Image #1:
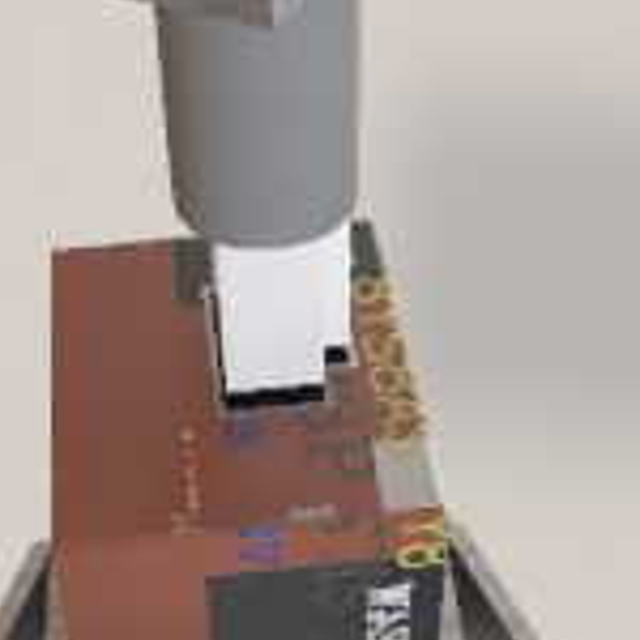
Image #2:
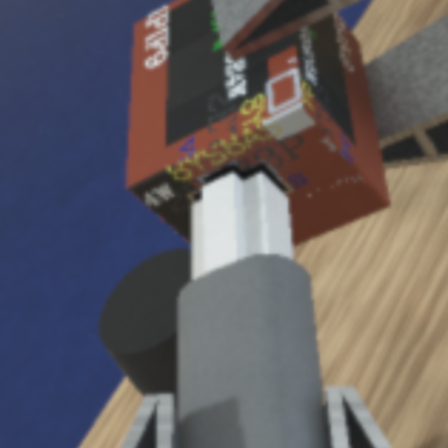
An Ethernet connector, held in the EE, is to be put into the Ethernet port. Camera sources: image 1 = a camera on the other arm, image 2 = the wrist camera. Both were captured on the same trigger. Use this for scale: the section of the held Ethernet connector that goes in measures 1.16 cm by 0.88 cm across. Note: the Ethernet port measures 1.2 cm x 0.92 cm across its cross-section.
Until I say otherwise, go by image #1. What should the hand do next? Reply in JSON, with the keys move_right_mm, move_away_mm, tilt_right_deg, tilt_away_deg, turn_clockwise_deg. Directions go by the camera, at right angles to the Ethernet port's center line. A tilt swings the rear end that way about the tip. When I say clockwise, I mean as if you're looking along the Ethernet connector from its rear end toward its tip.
{"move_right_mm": -0.1, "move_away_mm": -0.1, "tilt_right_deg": 0, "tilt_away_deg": 0, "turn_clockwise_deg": 0}

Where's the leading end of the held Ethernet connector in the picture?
(266, 329)

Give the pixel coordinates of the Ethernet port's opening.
(265, 344)

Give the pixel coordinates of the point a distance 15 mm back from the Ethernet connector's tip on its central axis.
(259, 163)

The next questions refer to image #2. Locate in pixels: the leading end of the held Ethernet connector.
(239, 200)

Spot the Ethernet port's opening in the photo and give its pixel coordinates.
(240, 193)

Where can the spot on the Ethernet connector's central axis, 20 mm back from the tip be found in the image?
(245, 320)

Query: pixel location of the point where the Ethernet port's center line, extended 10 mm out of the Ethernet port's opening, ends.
(243, 248)

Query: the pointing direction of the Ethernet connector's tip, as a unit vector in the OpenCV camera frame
[0.00, -0.73, 0.68]

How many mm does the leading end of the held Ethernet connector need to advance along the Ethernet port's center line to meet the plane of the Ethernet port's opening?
1.4 mm

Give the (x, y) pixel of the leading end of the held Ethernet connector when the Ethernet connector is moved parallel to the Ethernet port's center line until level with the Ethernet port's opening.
(239, 192)

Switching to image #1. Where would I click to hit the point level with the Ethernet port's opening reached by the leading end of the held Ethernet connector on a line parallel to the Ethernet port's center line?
(266, 343)
